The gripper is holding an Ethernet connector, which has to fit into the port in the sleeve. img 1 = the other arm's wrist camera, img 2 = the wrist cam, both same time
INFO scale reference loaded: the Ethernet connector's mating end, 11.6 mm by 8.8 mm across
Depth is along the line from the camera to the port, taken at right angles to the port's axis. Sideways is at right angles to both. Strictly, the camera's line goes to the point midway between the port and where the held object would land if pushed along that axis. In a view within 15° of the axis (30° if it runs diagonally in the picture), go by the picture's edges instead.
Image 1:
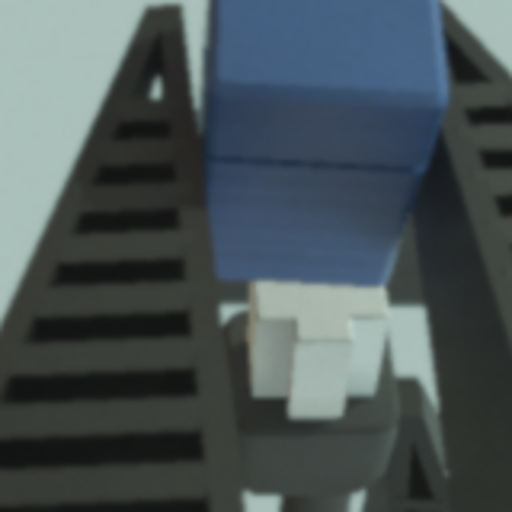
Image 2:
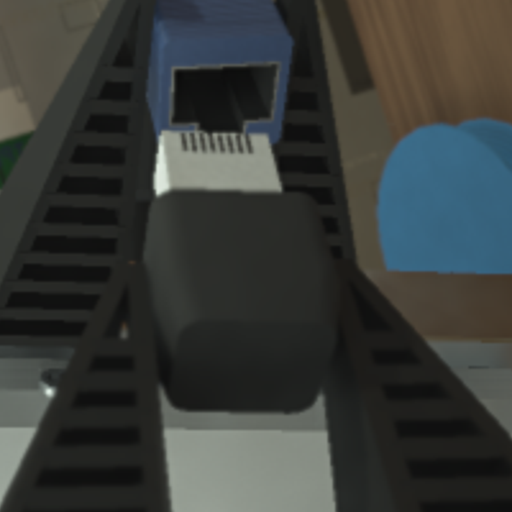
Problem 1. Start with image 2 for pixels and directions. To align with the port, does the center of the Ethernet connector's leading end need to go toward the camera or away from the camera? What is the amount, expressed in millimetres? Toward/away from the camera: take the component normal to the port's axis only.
away, 1.8 mm
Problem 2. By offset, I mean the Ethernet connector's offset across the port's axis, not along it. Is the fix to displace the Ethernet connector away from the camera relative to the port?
Yes
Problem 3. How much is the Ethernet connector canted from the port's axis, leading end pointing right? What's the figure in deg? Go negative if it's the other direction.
4
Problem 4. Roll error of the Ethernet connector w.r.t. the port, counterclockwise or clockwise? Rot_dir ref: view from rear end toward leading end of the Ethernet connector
clockwise
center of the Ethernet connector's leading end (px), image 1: (318, 286)
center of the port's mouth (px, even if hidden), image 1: (287, 202)
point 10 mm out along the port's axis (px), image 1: (275, 264)
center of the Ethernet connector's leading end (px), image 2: (209, 157)
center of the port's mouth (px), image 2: (223, 94)
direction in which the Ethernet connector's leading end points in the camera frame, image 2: [-0.02, -0.71, 0.70]
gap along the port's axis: 14.0 mm
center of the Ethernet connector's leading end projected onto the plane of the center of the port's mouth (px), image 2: (189, 94)
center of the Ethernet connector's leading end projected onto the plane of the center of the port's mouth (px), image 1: (340, 202)
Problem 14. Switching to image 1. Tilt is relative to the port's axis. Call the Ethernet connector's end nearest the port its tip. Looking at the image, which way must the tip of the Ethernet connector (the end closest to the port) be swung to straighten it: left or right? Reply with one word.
right
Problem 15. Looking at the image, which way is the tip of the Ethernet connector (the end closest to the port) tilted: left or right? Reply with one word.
left
